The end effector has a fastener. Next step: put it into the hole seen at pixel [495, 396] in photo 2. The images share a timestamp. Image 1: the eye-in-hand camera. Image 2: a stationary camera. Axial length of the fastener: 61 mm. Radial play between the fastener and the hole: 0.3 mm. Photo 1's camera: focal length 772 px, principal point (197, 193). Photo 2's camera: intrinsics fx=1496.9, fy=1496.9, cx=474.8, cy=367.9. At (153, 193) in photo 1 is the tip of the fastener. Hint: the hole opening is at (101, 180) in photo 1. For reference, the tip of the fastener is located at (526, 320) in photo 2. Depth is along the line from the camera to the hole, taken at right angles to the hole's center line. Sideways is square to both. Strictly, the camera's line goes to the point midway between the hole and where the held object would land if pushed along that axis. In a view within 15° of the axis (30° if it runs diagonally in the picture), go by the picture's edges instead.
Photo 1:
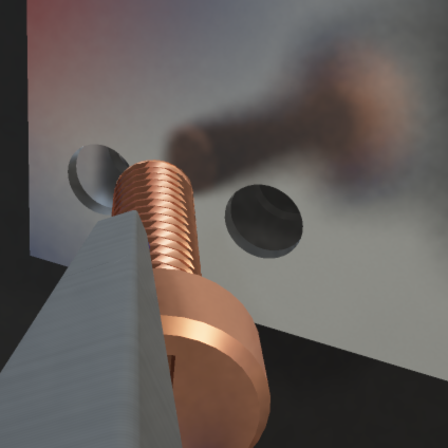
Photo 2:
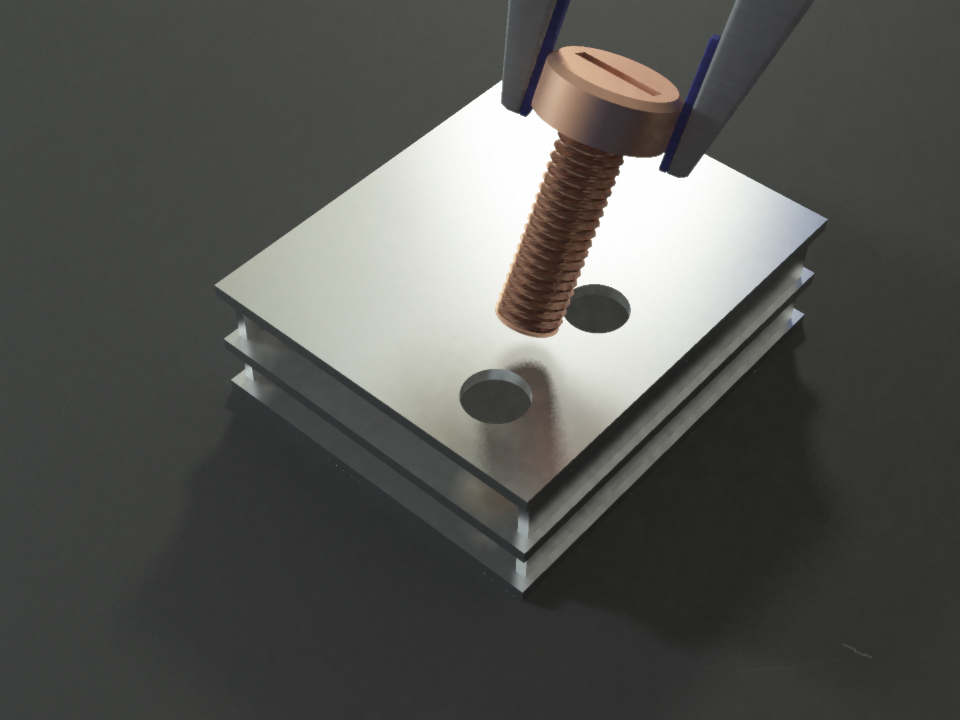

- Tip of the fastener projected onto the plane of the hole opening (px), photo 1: (170, 177)
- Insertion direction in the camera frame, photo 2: [-0.01, 0.67, 0.75]

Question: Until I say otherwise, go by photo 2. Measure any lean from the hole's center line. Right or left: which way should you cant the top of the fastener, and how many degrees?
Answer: Left, 16 degrees
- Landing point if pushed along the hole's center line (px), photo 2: (525, 346)
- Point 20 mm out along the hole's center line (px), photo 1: (52, 218)
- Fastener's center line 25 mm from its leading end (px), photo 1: (153, 262)
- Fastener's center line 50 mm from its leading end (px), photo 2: (599, 123)
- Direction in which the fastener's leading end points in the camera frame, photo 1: [-0.05, -0.47, 0.88]
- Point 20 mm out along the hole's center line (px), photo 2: (497, 335)

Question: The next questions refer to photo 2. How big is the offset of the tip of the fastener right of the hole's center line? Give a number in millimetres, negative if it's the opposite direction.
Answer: 6.4

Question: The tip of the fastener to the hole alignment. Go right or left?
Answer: Left

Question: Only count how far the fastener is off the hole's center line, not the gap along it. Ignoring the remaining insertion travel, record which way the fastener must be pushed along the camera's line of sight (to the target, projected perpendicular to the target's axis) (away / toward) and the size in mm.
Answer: Toward, 15.5 mm

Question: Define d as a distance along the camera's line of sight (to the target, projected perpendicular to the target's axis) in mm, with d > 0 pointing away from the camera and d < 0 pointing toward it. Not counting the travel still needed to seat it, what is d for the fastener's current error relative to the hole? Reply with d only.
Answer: 15.5

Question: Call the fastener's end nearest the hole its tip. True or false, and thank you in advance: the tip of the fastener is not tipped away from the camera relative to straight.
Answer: True

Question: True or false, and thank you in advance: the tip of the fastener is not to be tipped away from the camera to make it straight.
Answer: False
